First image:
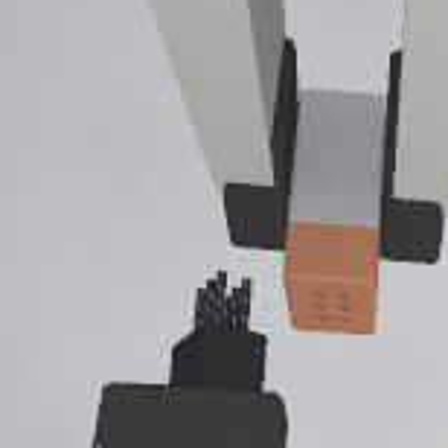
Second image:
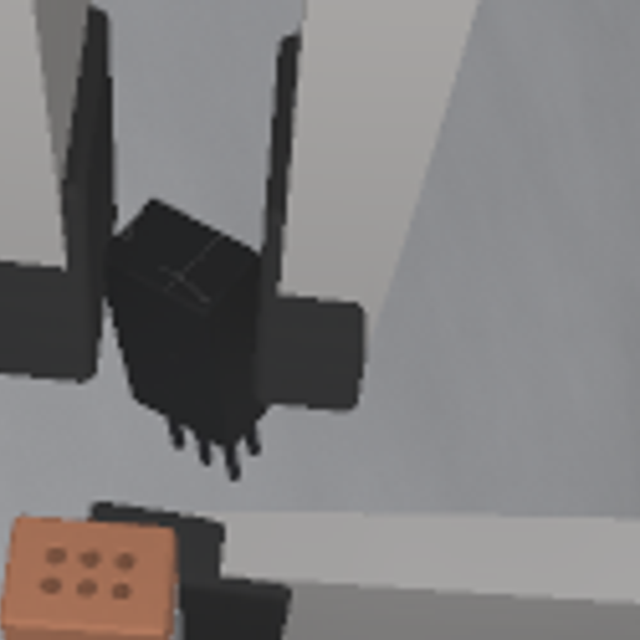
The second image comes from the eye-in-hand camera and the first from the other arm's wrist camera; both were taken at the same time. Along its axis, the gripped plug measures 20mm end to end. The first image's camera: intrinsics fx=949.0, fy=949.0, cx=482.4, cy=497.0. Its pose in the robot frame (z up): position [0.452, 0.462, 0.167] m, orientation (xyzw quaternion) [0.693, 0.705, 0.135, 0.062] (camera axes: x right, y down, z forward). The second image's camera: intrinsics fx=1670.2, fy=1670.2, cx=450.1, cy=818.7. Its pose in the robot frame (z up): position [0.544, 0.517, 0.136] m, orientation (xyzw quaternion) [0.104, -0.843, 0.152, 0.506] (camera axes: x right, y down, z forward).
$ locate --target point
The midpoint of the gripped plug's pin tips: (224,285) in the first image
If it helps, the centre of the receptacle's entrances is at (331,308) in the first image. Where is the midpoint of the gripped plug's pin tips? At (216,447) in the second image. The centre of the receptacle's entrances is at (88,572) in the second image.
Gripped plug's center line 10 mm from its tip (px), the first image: (215,381)
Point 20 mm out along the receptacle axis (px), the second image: (60,401)
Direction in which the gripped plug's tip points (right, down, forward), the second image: [-0.01, 0.40, 0.92]
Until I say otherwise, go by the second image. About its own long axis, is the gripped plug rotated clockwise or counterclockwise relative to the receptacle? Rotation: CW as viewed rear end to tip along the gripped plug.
Clockwise
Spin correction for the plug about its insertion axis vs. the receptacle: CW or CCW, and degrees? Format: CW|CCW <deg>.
CCW 32
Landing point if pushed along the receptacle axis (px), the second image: (217,471)
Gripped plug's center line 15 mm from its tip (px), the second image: (189,310)
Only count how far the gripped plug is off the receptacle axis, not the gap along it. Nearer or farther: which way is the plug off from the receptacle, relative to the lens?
Farther
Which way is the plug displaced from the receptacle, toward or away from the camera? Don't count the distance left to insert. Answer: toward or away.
away
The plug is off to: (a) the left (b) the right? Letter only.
b
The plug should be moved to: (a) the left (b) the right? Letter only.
a
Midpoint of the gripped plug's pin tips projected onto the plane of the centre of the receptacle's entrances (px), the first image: (227,257)
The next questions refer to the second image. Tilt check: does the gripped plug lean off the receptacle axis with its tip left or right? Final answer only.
Right
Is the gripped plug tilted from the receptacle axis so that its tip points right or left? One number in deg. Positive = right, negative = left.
6
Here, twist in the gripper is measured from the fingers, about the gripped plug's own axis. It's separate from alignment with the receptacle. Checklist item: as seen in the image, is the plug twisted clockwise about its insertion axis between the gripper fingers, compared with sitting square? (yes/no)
Yes
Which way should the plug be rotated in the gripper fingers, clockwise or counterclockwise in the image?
Counterclockwise
